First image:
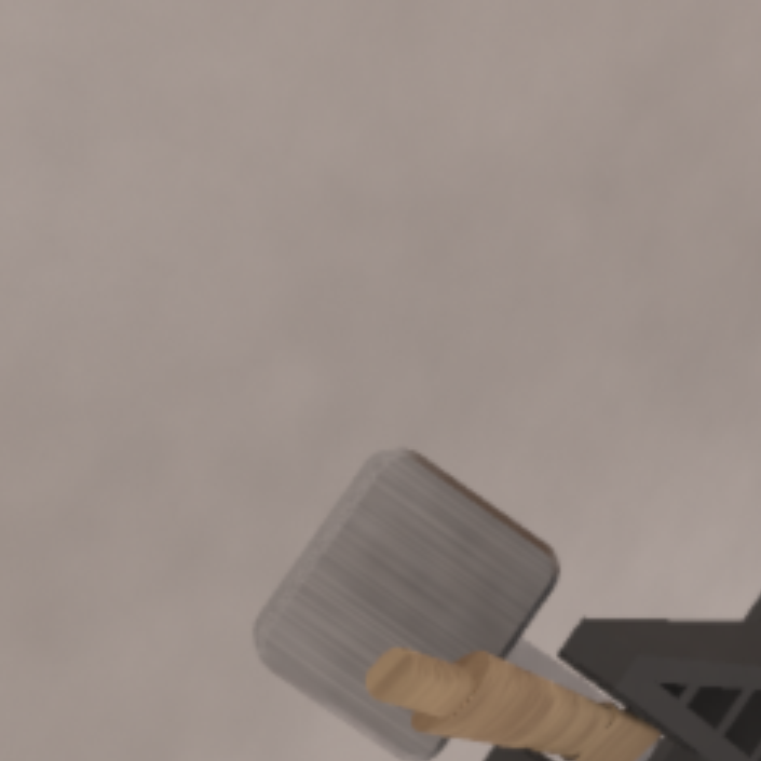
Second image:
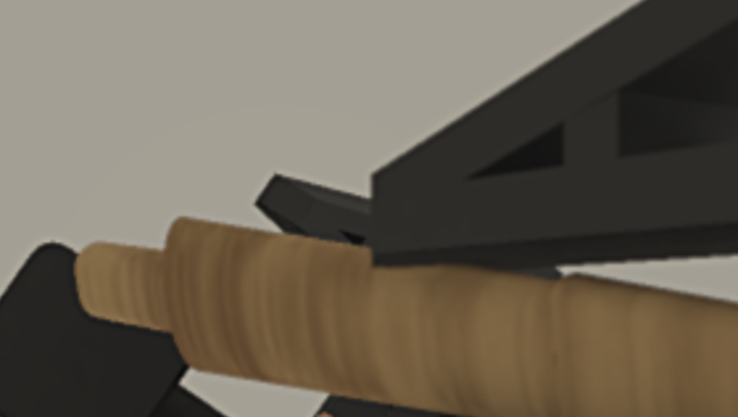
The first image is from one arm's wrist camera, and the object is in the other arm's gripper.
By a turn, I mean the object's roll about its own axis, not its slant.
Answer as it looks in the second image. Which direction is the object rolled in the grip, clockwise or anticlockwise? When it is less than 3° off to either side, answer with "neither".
Anticlockwise
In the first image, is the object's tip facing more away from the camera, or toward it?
Toward
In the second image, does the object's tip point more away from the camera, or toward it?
Away
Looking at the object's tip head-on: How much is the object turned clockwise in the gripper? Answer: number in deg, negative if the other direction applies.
14
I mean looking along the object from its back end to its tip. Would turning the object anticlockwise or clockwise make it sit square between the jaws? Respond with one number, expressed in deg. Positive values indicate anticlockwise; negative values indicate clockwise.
-14
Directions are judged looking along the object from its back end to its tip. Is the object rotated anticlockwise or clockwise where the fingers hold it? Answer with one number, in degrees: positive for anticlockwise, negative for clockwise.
14
